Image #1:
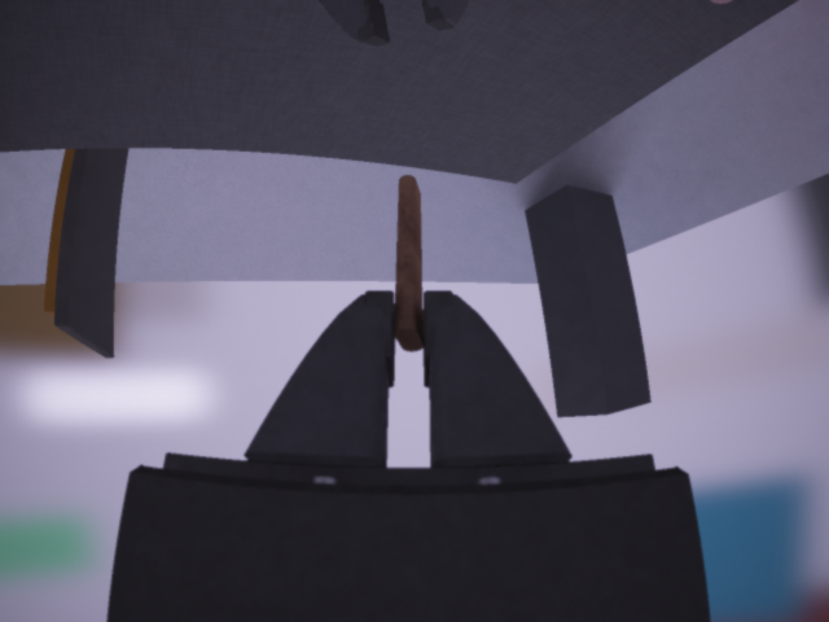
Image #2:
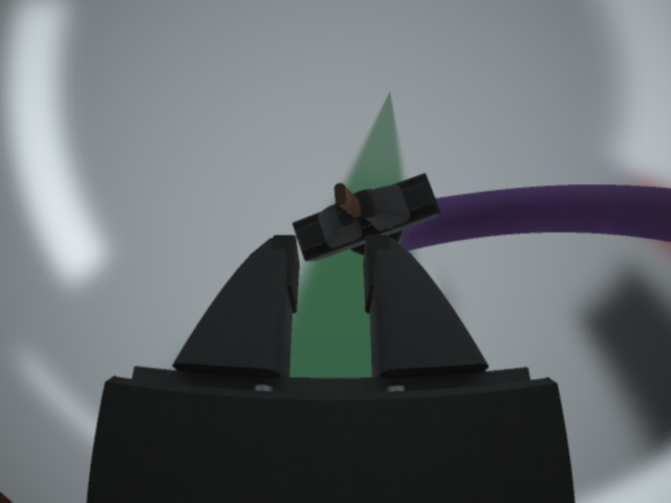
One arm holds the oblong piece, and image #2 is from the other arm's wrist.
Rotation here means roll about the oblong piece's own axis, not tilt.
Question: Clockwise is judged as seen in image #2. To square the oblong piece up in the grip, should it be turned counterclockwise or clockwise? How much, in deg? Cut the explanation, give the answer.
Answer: 15 degrees counterclockwise
